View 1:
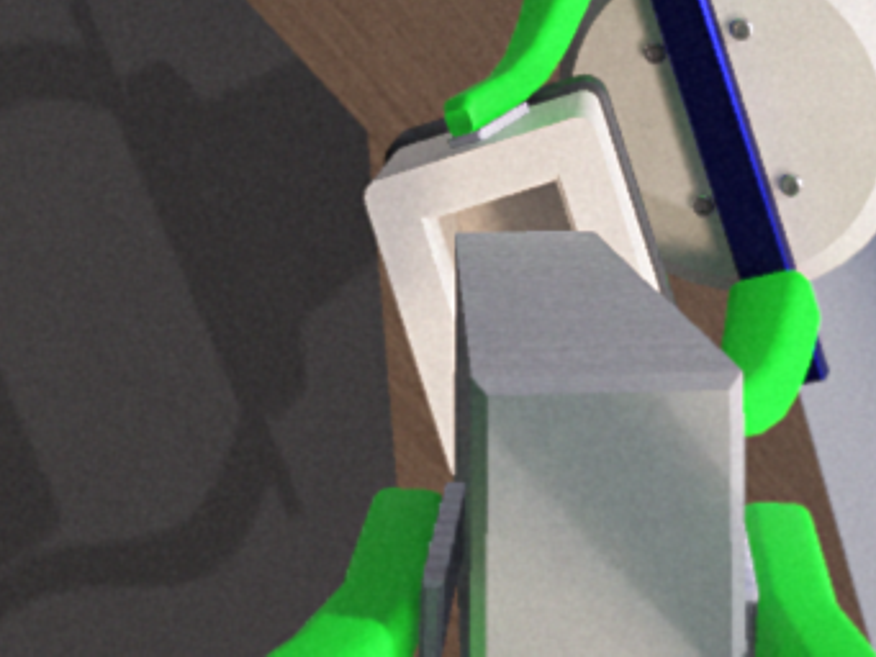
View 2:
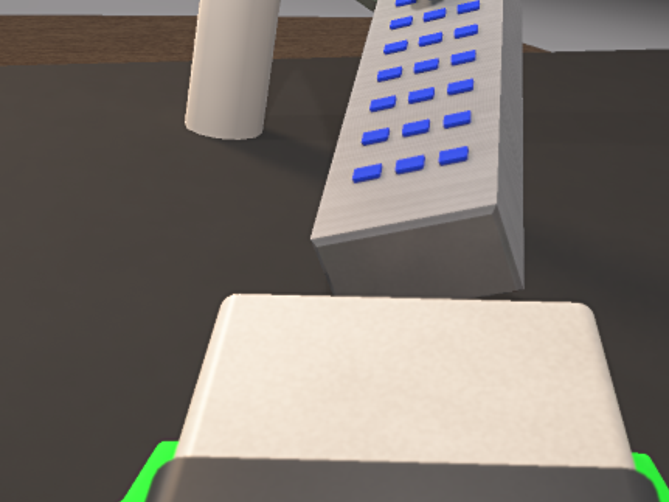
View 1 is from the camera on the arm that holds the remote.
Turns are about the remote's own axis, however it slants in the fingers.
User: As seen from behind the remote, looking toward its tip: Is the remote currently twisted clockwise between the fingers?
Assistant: no
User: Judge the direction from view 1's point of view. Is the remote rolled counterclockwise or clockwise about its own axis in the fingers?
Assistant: counterclockwise
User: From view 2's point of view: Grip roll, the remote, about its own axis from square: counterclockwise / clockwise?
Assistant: clockwise
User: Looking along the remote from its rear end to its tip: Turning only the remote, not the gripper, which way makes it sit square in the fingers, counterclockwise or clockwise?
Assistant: clockwise
